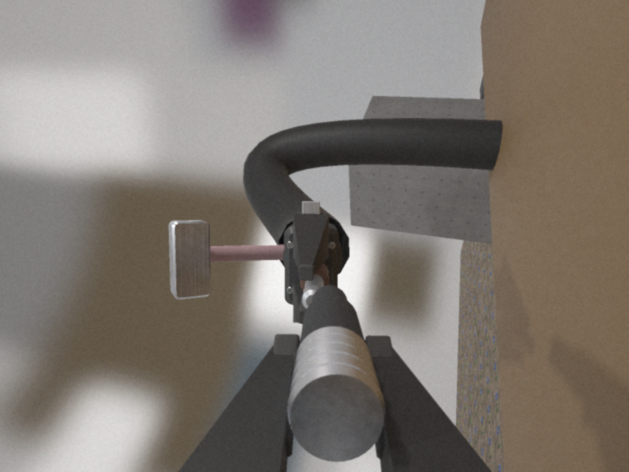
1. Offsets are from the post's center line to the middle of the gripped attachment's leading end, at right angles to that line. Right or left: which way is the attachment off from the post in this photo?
It's off to the right.
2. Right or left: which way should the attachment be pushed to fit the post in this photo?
It should be pushed to the left.
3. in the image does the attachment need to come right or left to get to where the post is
left
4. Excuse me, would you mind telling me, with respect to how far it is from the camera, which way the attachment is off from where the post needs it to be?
Too near the camera
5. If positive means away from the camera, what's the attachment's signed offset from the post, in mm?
-6 mm
